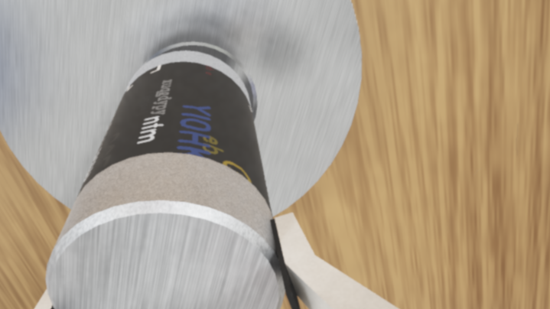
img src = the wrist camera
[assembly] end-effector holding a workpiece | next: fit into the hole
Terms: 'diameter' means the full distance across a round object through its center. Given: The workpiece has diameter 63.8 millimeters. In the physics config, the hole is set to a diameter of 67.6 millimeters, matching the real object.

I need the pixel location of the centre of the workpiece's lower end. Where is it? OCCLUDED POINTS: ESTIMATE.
[187, 110]
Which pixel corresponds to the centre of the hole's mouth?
[193, 105]
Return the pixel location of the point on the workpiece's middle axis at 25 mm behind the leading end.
[184, 134]
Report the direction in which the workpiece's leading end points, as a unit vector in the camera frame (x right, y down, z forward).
[-0.01, -0.50, 0.86]
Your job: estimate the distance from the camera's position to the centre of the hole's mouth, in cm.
23.2 cm
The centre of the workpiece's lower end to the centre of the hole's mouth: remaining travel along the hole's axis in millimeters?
23 mm
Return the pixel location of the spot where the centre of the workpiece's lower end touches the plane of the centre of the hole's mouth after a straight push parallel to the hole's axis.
[189, 96]
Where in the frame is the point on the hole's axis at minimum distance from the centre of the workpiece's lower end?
[191, 121]
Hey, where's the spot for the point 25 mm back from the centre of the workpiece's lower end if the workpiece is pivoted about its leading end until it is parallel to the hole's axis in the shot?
[184, 130]
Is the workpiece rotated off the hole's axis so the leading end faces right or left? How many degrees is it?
1° left
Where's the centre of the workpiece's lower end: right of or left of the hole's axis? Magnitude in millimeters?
3 mm left
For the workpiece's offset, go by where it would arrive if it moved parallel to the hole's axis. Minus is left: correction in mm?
3 mm
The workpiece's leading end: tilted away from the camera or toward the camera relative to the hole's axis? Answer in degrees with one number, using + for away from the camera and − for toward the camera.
-5
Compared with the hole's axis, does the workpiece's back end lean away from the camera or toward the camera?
Away
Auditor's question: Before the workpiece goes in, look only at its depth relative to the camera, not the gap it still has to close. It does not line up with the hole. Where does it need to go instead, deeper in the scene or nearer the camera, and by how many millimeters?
Deeper in the scene, 5 mm
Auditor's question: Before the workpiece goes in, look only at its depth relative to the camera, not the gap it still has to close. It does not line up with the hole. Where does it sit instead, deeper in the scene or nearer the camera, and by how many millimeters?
Nearer the camera, 5 mm
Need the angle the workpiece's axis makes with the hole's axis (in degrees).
5
